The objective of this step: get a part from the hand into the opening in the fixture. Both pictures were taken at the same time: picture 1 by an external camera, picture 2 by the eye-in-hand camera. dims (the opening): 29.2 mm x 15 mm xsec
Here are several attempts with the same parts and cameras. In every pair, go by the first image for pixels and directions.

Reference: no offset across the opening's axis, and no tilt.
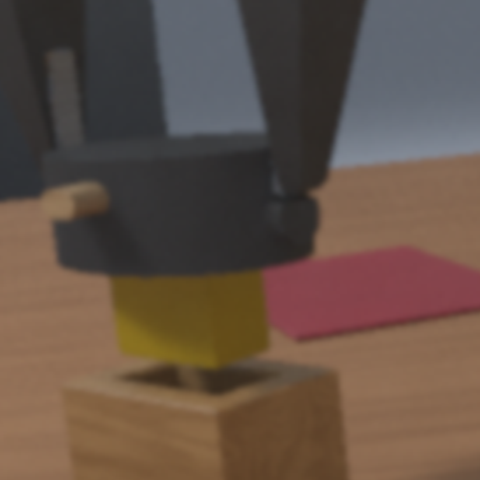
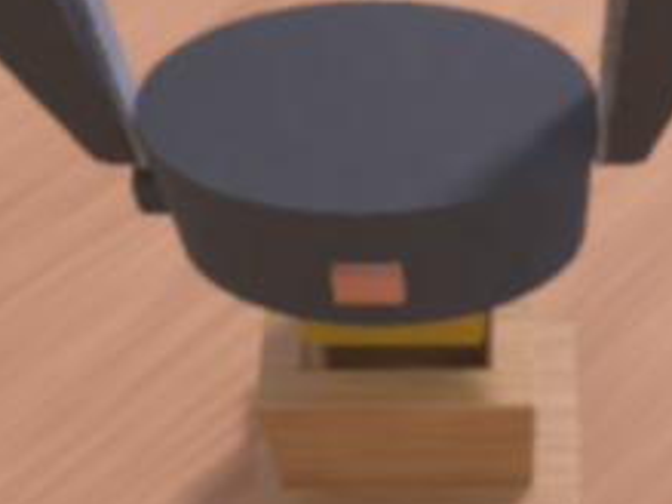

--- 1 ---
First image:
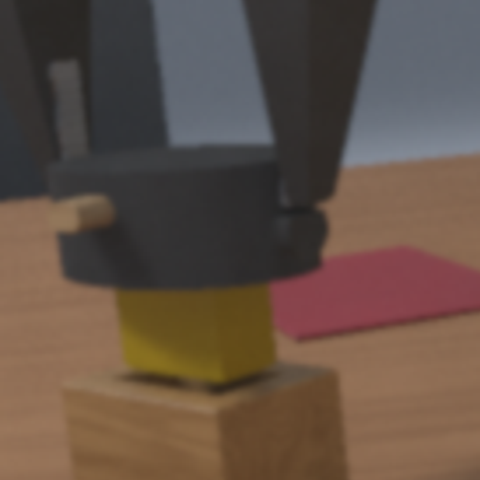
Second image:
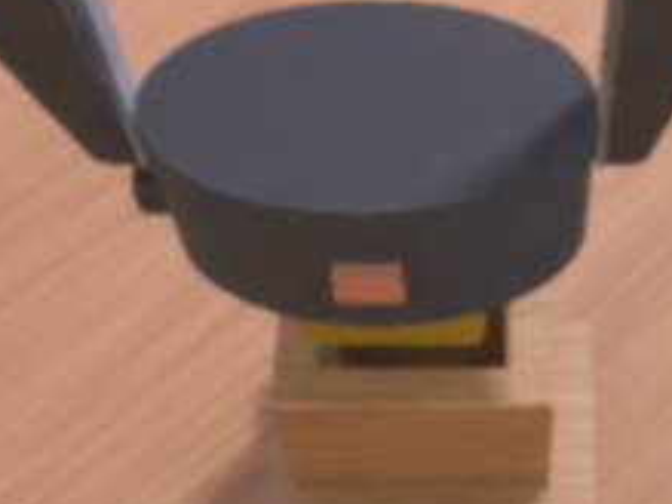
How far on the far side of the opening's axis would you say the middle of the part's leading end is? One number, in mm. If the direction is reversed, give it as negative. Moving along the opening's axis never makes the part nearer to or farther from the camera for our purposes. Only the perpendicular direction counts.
-3
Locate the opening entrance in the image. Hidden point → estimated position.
(196, 376)
